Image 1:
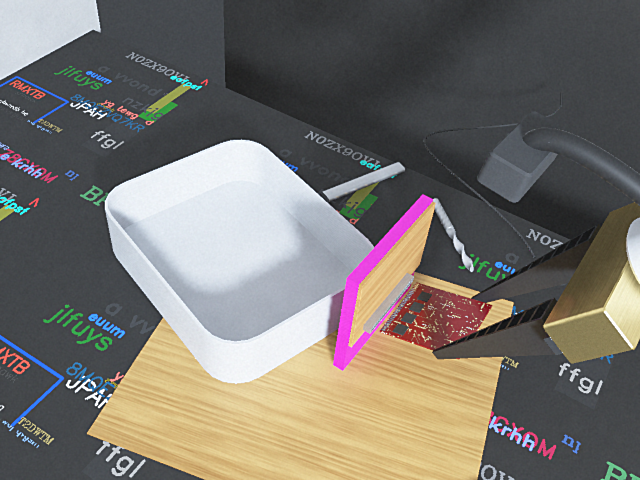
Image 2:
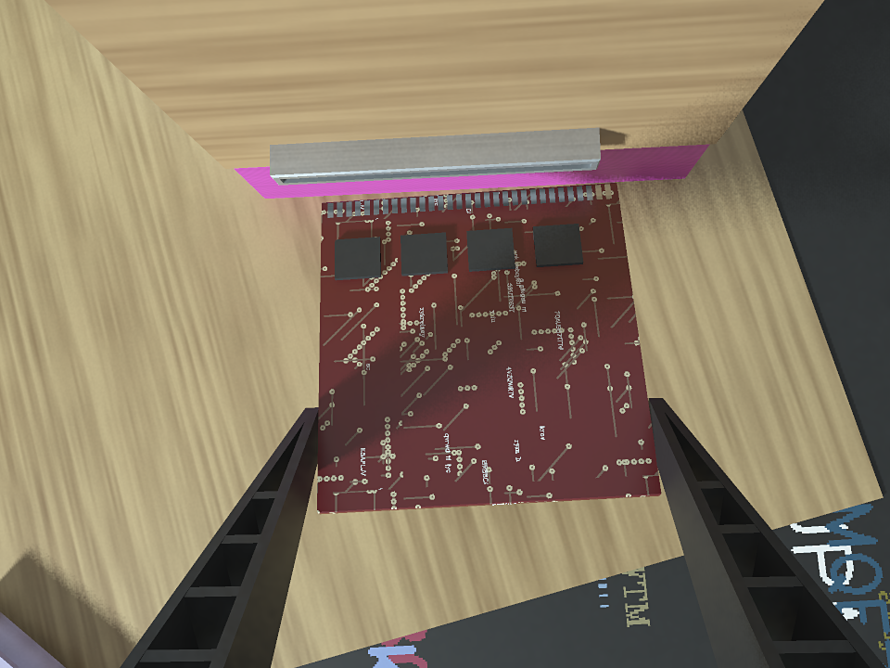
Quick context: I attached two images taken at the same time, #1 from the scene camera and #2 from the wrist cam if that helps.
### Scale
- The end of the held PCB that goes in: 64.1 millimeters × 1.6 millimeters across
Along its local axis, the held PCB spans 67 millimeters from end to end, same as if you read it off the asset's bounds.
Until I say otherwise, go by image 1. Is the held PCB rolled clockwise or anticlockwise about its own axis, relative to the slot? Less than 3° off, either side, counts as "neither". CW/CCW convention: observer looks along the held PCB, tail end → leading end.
neither
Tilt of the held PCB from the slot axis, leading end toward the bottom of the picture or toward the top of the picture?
Down
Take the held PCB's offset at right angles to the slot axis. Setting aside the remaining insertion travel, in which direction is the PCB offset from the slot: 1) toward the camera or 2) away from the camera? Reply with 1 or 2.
2
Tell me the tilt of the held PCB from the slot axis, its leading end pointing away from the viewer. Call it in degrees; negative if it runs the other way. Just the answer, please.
10
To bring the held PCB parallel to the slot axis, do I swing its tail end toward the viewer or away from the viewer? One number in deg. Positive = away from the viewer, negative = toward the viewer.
10
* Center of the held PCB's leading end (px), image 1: [398, 306]
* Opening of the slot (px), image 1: [392, 304]
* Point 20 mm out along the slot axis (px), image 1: [414, 316]
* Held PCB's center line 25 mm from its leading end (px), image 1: [426, 315]
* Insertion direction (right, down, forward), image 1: [-0.82, -0.45, 0.35]
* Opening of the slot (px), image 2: [434, 173]
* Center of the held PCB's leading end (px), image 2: [468, 194]
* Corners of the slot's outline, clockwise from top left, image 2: [280, 179], [591, 163], [589, 168], [283, 183]
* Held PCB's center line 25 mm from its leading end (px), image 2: [474, 299]
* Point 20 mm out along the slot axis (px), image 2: [436, 267]
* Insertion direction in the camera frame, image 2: [-0.03, -0.99, 0.12]
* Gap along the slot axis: 2.6 mm
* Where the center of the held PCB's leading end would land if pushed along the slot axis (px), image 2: [467, 182]
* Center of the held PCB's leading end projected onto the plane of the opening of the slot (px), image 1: [395, 304]
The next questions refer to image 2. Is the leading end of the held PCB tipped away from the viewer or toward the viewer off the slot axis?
Away
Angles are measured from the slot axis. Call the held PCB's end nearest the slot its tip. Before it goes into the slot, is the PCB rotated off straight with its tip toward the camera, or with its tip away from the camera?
It's rotated with its tip away from the camera.
